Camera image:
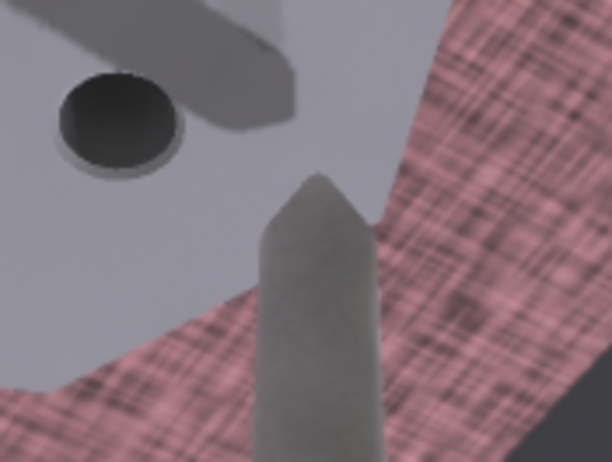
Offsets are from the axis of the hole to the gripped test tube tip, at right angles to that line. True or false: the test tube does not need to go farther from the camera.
True
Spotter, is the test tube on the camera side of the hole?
No
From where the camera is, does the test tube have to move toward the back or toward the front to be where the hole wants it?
front
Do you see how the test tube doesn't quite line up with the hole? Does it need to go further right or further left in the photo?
It needs to go further left.
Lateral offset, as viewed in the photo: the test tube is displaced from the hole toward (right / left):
Right
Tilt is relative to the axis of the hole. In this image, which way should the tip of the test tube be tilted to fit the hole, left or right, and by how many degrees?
Left, 3.9 degrees
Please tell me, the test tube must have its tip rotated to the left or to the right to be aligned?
To the left.
